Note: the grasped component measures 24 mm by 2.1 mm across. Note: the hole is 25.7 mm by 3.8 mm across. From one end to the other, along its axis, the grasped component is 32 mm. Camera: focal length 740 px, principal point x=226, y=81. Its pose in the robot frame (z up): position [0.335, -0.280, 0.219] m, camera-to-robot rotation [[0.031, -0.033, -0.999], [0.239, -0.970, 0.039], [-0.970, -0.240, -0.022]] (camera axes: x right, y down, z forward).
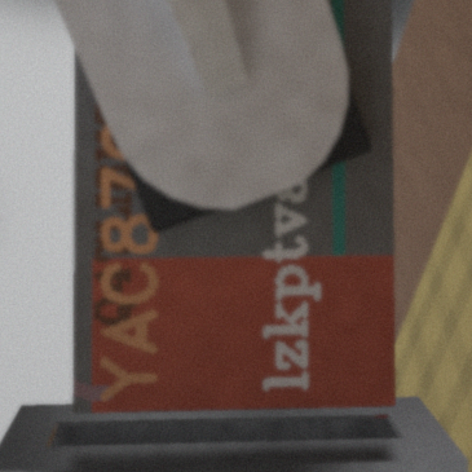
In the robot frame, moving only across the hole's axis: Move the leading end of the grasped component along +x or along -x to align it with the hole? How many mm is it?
-x, 0.1 mm
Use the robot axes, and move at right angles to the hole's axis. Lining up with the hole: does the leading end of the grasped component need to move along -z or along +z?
+z
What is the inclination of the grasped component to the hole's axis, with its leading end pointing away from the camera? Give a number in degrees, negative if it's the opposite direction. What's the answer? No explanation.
0
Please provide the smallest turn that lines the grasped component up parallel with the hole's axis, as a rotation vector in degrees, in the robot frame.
[0, 0, 0]
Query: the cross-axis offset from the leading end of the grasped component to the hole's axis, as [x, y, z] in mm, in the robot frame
[-0.1, -0.2, 0.7]
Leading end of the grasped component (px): x=235, y=405
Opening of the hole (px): x=225, y=429
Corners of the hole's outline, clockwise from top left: x=58, y=422, x=386, y=415, x=400, y=437, x=49, y=445
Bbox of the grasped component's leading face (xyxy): [72, 396, 395, 414]
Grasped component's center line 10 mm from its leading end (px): x=234, y=272
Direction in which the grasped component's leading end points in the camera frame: [0.00, 1.00, -0.03]
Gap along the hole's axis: 1.9 mm
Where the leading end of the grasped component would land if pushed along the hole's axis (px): x=235, y=430
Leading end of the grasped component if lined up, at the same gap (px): x=225, y=404
